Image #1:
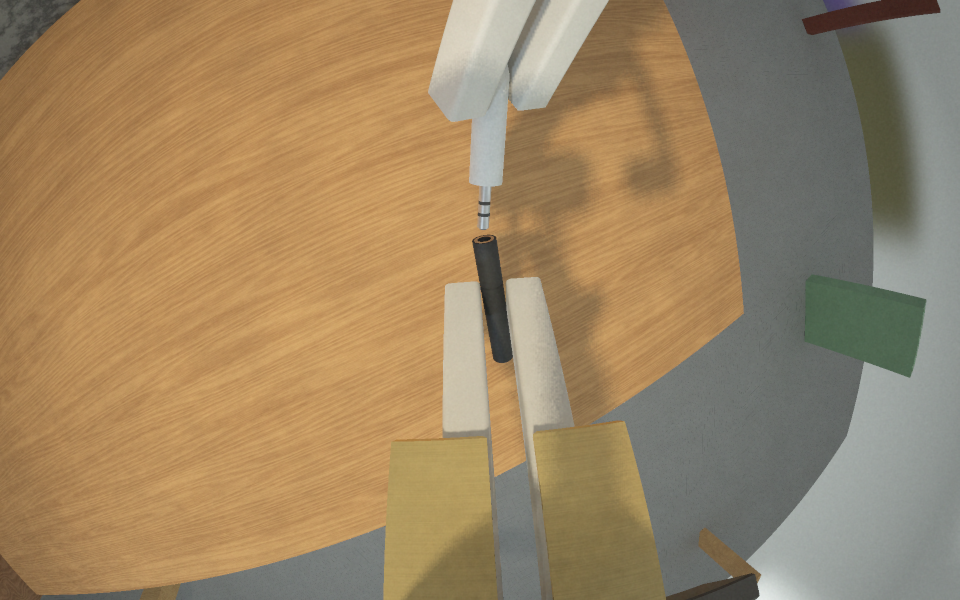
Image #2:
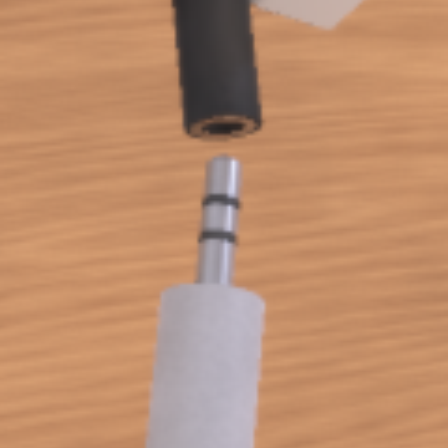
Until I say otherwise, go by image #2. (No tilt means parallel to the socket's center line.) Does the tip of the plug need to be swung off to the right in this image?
No.
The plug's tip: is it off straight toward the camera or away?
Away, by 8°.
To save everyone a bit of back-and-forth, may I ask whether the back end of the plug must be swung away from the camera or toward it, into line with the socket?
Away
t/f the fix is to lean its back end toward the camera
false
